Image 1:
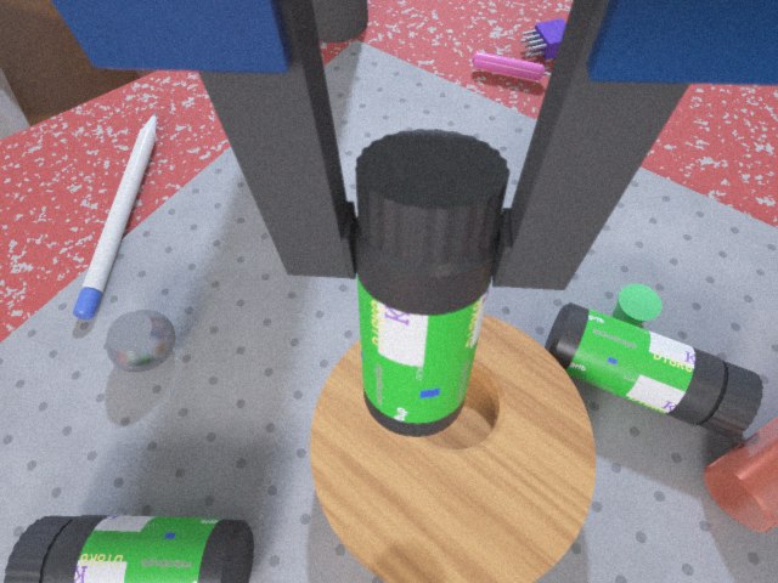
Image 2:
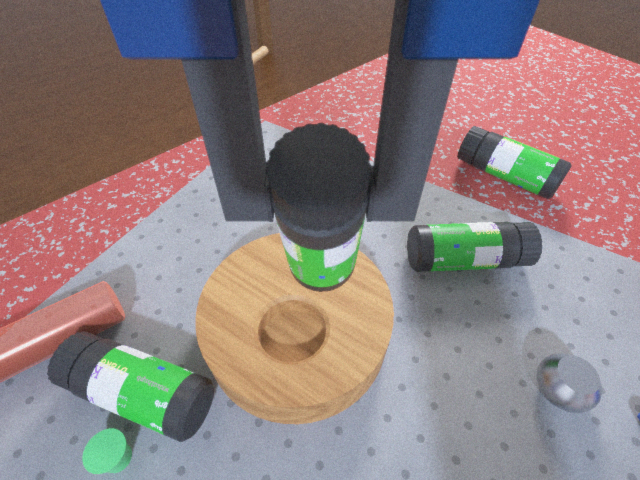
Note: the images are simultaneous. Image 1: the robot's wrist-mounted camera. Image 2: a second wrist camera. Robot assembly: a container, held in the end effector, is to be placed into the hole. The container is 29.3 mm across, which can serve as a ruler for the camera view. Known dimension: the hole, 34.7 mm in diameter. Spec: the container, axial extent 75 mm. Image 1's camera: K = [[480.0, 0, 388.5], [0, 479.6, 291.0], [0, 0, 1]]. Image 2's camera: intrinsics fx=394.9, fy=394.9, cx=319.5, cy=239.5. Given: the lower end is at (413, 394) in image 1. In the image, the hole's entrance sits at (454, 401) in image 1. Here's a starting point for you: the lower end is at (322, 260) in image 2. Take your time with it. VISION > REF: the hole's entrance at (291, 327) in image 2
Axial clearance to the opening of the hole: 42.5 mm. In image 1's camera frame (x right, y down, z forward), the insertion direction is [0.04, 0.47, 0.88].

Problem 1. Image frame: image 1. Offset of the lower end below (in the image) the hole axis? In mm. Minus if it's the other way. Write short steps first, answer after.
Lower end at (413, 394), hole at (454, 401)
Gap along the axis ≈ 42.5 mm
Pushed straight in, it lands at (412, 426)
Its miss has a component of 25.1 px down in the image
Scale that way ≈ 2.68 px/mm
Offset = 25.1 / 2.68 = 9.4 mm
Final answer: 9.4
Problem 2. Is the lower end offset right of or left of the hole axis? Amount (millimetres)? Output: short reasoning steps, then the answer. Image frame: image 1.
Lower end at (413, 394), hole at (454, 401)
Gap along the axis ≈ 42.5 mm
Pushed straight in, it lands at (412, 426)
Its miss has a component of 42.8 px left
Scale that way ≈ 2.68 px/mm
Offset = 42.8 / 2.68 = 16.0 mm
Final answer: Left, 16.0 mm
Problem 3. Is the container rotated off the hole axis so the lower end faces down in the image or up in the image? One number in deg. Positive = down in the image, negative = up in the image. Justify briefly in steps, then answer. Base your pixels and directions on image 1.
Lower end at (413, 394)
50 mm back along its center line: (423, 267)
If it were straight, that would be at (416, 323)
The difference has a component of 61.1 px up in the image
At about 4.23 px/mm, that's 61.1 / 4.23 = 14.4 mm
Its top leans asin(14.4 / 50) = 17° that way, so its lower end points down in the image
Final answer: 17
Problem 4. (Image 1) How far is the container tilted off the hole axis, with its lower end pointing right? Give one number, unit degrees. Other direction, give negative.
-2
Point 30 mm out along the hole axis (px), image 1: (462, 376)
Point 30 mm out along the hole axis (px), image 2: (288, 296)
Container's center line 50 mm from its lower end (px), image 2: (320, 208)
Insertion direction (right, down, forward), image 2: [0.00, 0.64, 0.77]
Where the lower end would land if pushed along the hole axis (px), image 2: (321, 309)
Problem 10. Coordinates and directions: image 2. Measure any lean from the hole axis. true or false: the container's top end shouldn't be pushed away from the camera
false
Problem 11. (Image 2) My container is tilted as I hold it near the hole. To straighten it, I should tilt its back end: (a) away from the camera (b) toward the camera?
a
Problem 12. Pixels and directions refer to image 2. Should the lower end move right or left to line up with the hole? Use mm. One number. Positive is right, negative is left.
-15.8
